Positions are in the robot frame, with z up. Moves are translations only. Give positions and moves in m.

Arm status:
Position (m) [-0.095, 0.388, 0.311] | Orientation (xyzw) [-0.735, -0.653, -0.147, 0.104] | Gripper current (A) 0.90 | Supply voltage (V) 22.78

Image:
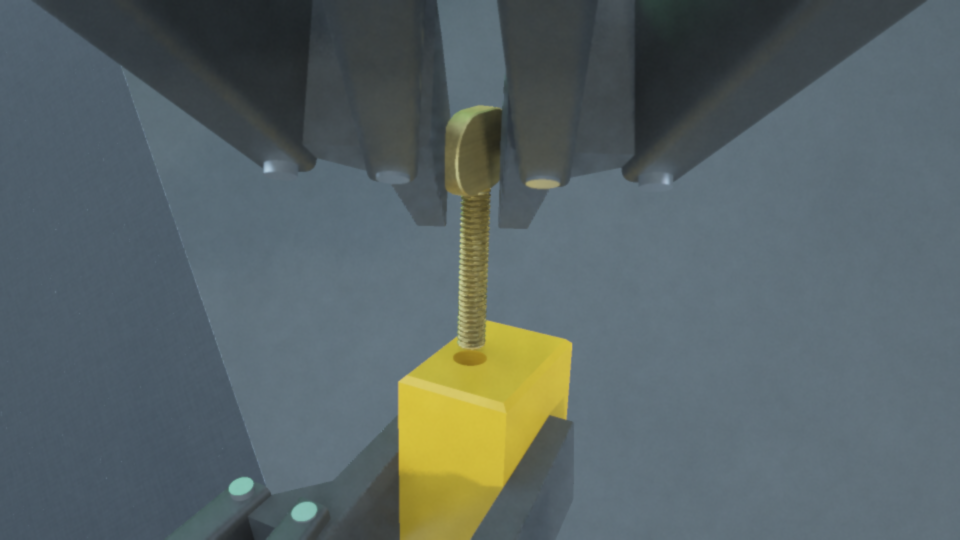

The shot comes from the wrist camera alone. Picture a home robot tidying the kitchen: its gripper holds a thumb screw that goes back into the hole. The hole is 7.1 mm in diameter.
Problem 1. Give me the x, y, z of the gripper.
[-0.095, 0.388, 0.311]
